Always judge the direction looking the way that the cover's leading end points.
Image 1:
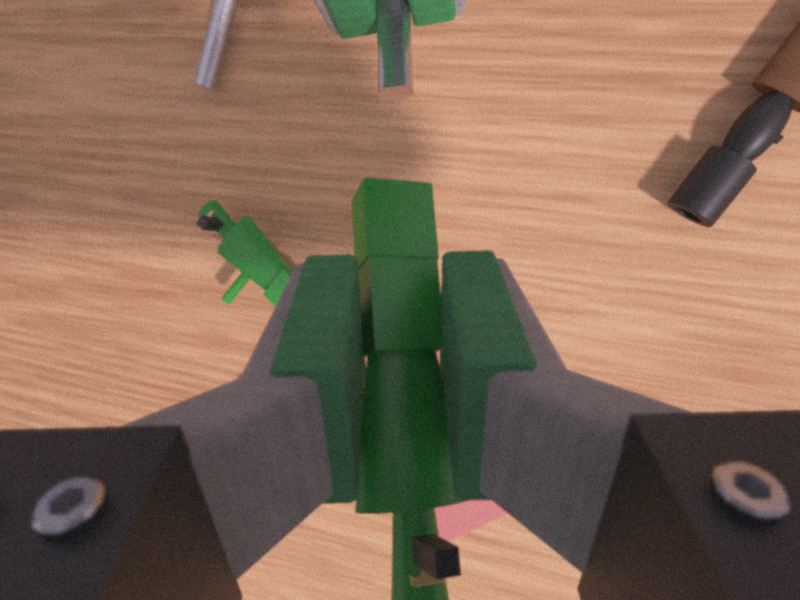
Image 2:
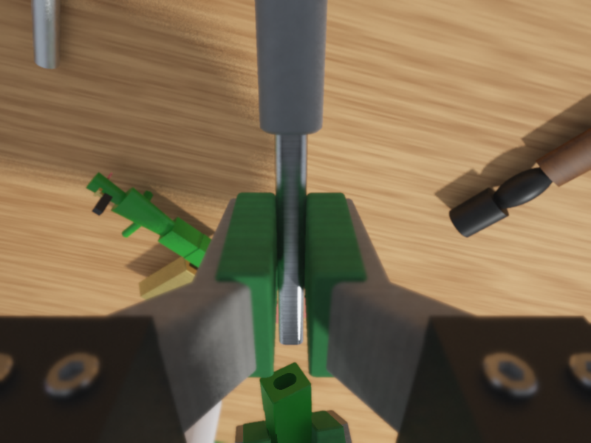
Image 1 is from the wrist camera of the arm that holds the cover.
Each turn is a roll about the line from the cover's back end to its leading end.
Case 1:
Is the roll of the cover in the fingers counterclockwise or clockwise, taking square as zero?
clockwise
